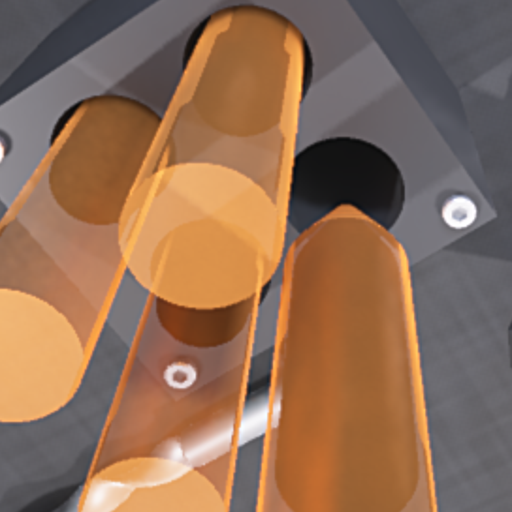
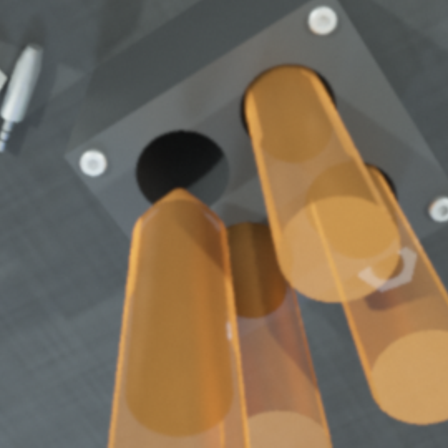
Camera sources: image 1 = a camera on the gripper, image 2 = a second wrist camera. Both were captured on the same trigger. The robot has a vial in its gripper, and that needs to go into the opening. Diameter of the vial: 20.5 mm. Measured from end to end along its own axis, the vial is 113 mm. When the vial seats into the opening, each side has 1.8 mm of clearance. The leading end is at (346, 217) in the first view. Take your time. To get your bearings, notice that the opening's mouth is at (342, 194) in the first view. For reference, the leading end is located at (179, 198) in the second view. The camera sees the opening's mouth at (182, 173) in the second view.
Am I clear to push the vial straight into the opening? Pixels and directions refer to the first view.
Yes. It's lined up and straight, so slide it straight in.
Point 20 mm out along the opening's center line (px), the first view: (342, 247)
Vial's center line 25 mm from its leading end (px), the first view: (346, 295)
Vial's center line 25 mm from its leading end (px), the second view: (179, 258)
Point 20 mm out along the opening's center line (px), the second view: (182, 213)
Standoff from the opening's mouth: 11 mm
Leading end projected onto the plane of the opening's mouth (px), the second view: (180, 176)
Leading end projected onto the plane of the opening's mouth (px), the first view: (345, 189)
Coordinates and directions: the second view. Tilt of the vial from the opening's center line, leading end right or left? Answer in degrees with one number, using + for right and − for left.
0
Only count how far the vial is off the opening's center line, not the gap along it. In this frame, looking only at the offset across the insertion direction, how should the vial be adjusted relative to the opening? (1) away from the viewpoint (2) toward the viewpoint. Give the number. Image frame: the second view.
2
